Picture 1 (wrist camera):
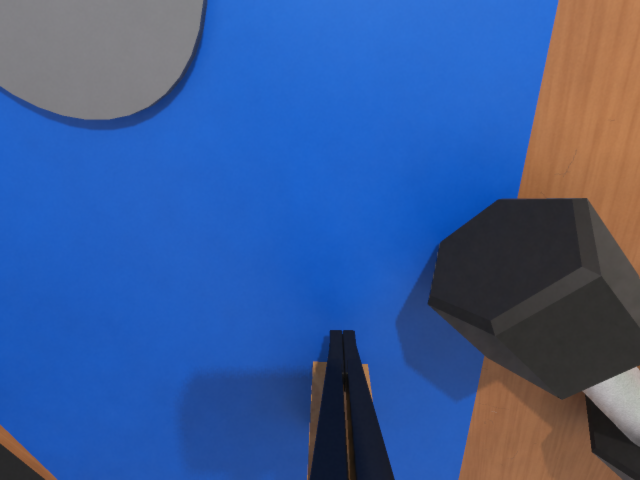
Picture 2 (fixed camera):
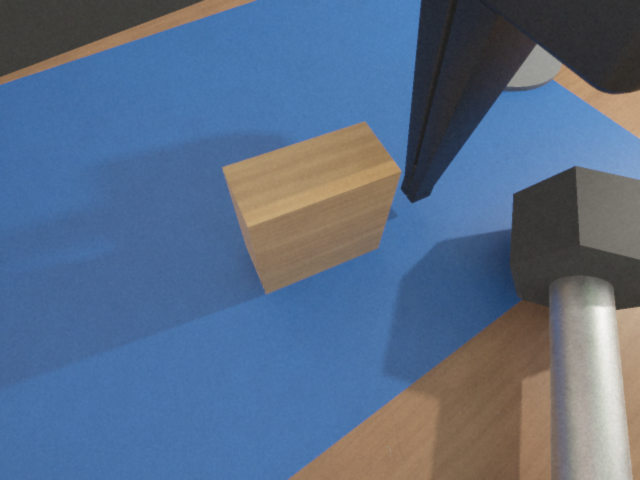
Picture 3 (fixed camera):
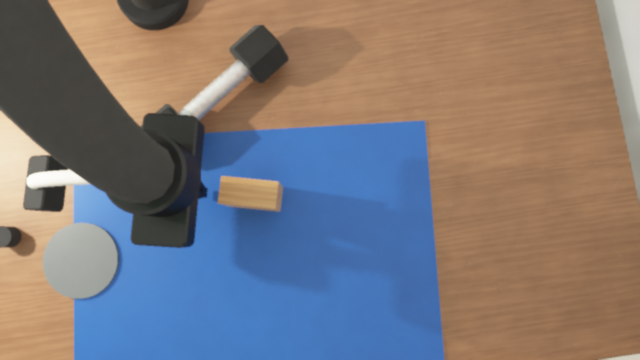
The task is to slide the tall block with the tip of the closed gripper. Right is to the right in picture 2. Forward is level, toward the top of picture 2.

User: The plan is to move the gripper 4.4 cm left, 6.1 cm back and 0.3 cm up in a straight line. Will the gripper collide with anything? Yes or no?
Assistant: Yes
